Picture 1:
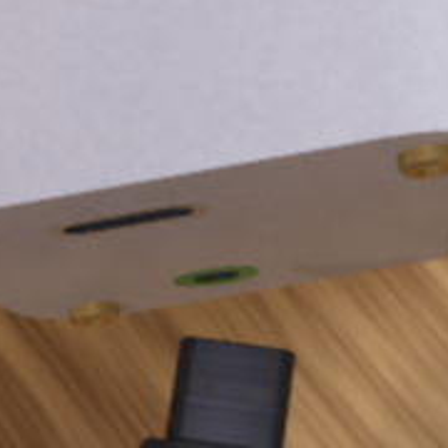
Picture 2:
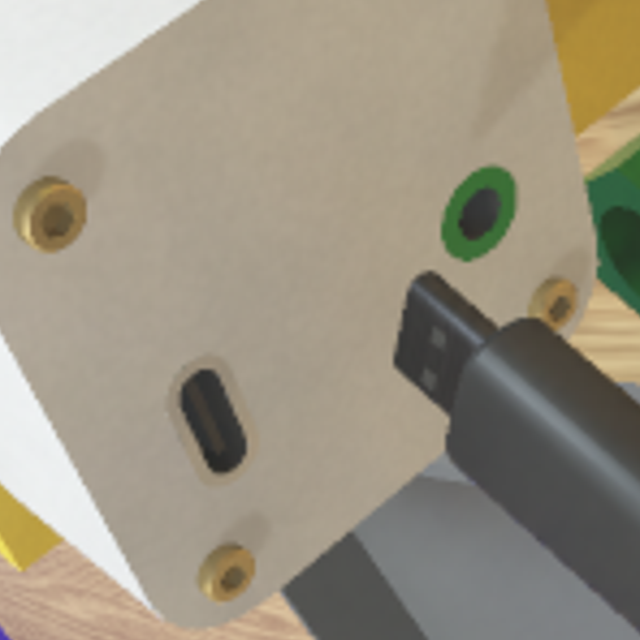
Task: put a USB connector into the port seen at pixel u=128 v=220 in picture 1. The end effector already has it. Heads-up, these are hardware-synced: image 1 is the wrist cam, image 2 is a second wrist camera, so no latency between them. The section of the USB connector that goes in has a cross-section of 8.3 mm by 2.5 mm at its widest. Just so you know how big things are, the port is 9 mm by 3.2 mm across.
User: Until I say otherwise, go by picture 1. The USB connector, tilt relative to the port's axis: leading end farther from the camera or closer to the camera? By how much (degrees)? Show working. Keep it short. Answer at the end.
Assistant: If it were straight, the USB connector would be seen about 82° from end-on
It's seen about 84° from end-on
Its rear end leans 84 - 82 = 2° farther from the camera, so its leading end points closer to the camera
Final answer: 2 deg closer

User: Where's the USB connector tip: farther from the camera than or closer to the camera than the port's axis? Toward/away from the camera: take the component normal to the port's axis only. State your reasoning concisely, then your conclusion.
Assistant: Picture 1: leading end at (238, 344), port at (128, 220)
Picture 2: leading end at (411, 318), port at (213, 422)
Let g be the gap along the axis, d the offset away from picture 1's camera, and s the offset to the right in picture 1
s ≈ 6.7 mm
In picture 1 it looks 9.4 mm out along the axis: 0.97 g + 0.22 d - 0.01 s = 9.4
In picture 2 it looks -12.5 mm across the axis (down is positive): -0.82 d - 0.58 s = -12.5
Solving: g = 7.4 mm, d = 10.5 mm
Final answer: farther

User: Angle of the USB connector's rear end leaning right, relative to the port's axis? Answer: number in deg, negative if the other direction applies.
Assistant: -15

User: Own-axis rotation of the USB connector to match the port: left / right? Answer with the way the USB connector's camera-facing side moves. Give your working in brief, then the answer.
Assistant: Across its leading end, its midline runs from (181, 336) to (295, 352)
Matched to the port, that would run from (183, 338) to (294, 350)
So it's rolled about 16° right
Final answer: left
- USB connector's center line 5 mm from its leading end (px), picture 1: (228, 418)
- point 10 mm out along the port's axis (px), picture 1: (140, 376)
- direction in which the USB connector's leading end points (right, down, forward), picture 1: [0.12, -0.91, 0.40]
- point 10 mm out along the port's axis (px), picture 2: (313, 495)
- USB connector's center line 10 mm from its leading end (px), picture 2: (523, 416)
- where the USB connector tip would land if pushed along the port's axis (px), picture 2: (337, 271)
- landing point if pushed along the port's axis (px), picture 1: (228, 242)

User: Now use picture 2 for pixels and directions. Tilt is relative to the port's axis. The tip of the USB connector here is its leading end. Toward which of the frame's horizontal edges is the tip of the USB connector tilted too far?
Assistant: Toward the top edge

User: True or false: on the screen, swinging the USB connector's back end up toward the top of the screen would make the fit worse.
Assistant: False
